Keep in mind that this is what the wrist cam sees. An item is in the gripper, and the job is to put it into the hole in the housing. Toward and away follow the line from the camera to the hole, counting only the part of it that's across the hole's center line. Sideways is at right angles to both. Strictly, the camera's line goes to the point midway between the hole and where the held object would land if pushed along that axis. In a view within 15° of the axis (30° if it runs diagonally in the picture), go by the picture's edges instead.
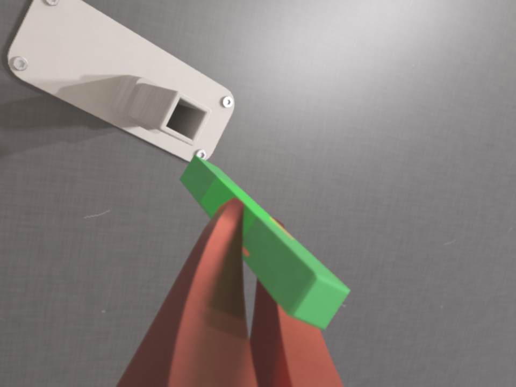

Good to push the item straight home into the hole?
No. Swing the item's back end 6 degrees toward the top of the picture and 4 degrees away from the viewer, pivoting on its tip. Turn it 3 degrees anticlockwise, as seen from its back end. Shift the item 14.6 mm toward the top of the picture and 9.8 mm toward the viewer. Then slide it straight in.
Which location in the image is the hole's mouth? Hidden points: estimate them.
[186, 119]
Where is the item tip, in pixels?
[198, 172]
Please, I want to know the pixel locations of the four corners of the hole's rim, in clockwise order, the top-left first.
[180, 98], [206, 112], [192, 140], [166, 126]
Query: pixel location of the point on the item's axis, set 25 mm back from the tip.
[221, 197]
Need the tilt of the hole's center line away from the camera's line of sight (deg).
22
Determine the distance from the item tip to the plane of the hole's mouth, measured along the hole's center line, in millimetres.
5.4
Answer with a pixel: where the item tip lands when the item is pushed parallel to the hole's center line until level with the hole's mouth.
[192, 169]
